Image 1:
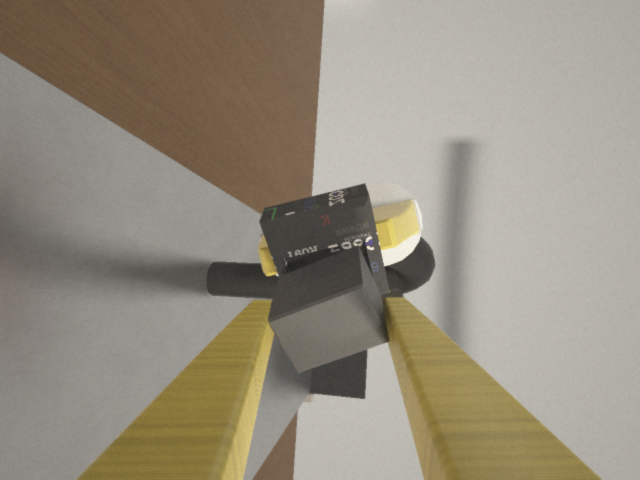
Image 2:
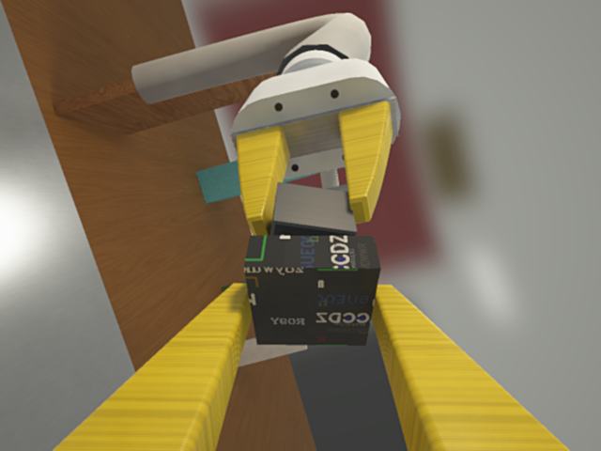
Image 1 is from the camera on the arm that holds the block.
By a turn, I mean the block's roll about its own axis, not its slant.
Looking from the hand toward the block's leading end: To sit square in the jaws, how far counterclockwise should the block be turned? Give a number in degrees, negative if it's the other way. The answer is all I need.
-23
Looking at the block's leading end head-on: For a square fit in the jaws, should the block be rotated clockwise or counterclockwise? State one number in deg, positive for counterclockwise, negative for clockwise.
23
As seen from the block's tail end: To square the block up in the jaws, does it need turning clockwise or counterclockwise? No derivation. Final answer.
clockwise
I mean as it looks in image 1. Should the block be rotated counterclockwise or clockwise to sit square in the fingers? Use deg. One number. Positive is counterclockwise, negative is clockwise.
-23
